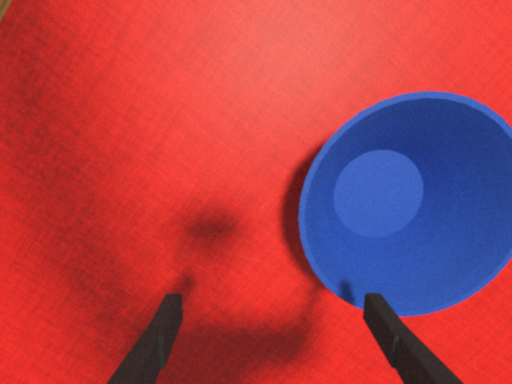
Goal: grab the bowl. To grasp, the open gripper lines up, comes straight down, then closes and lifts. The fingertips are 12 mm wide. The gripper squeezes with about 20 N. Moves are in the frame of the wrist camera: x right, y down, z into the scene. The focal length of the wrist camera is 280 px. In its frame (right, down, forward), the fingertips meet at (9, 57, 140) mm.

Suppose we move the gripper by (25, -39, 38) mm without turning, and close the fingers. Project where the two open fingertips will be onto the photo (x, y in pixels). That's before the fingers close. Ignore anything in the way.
(238, 219) and (380, 219)

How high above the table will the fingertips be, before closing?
31 mm

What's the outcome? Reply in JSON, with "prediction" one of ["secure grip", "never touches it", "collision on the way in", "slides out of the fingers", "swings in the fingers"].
{"prediction": "swings in the fingers"}

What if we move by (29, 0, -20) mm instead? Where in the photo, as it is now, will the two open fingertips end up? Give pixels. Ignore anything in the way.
(239, 325) and (449, 324)

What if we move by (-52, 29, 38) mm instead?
(116, 327) and (259, 327)

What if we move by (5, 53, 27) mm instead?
(202, 376) and (353, 376)

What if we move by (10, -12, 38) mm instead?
(214, 262) and (355, 262)

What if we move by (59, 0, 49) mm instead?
(289, 276) and (423, 276)

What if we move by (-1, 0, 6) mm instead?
(183, 301) and (356, 301)
